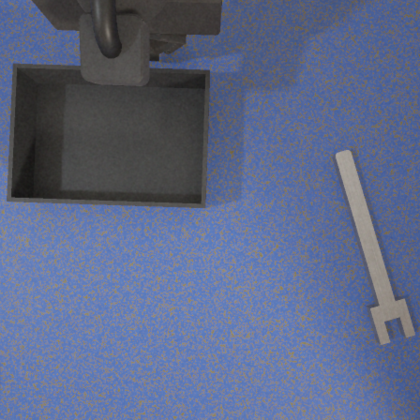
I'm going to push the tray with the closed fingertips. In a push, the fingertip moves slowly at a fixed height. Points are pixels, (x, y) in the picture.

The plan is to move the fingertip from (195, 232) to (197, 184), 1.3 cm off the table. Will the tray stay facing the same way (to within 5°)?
No.
